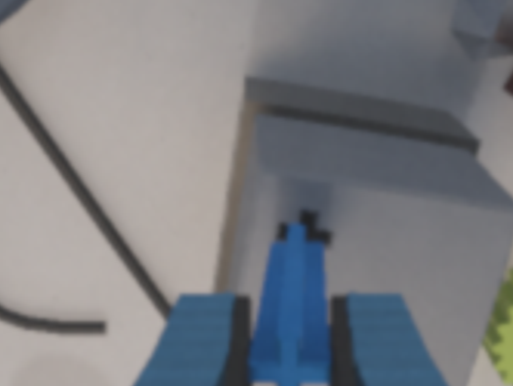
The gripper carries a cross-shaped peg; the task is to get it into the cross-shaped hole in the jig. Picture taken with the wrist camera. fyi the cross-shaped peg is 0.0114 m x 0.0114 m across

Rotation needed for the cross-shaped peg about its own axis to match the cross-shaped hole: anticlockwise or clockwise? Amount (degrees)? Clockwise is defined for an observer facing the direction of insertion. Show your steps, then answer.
Across its tip, its midline runs from [274, 249] to [320, 249]
Matched to the cross-shaped hole, that would run from [274, 245] to [319, 253]
So it's rolled about 10° anticlockwise
Answer: 10° clockwise
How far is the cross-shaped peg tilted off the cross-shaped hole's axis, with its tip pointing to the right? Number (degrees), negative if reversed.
3
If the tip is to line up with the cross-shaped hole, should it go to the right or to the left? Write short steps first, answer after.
Tip at [297, 249], cross-shaped hole at [305, 236]
Gap along the axis ≈ 2.1 mm
Pushed straight in, it lands at [296, 245]
Its miss has a component of 10.3 px to the left
Scale that way ≈ 4.56 px/mm
Offset = 10.3 / 4.56 = 2.3 mm
Answer: right
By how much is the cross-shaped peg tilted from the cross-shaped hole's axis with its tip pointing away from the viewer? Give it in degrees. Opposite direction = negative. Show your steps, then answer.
Tip at [297, 249]
50 mm back along its center line: [291, 335]
If it were straight, that would be at [318, 374]
The difference has a component of 40.1 px toward the viewer
At about 5.4 px/mm, that's 40.1 / 5.4 = 7.4 mm
Its rear end leans asin(7.4 / 50) = 9° that way, so its tip points away from the viewer
Answer: 9
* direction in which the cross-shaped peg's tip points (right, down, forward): [0.03, -0.34, 0.94]
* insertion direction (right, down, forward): [-0.06, -0.47, 0.88]
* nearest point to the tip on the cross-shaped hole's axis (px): [306, 240]
